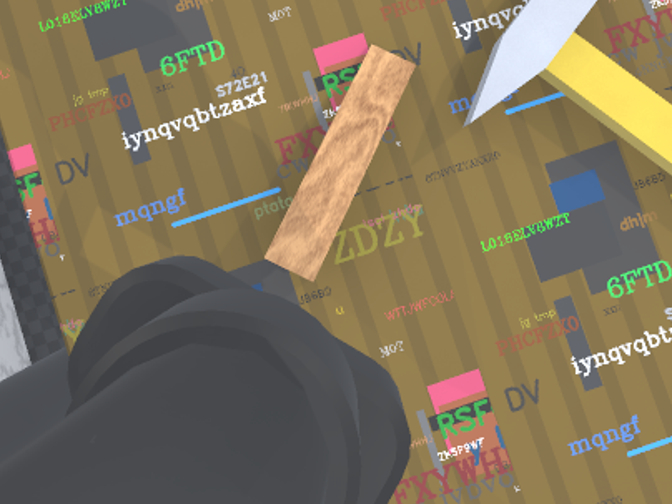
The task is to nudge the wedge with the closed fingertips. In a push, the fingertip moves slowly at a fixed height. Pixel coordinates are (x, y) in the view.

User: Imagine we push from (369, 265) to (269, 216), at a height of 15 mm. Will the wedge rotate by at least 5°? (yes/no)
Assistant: yes
